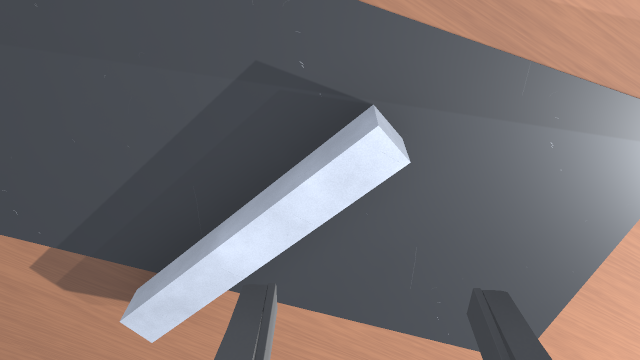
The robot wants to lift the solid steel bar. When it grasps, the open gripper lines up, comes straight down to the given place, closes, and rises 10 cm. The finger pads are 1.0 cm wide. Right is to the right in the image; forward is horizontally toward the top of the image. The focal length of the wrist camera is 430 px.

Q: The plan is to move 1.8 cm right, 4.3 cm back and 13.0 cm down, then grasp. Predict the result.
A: A finger hits the solid steel bar on the way in.

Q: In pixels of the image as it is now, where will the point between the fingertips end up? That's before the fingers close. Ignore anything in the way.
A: [381, 189]

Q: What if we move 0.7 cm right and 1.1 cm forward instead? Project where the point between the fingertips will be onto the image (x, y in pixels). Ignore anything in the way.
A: [399, 269]

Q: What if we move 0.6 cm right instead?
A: [394, 298]
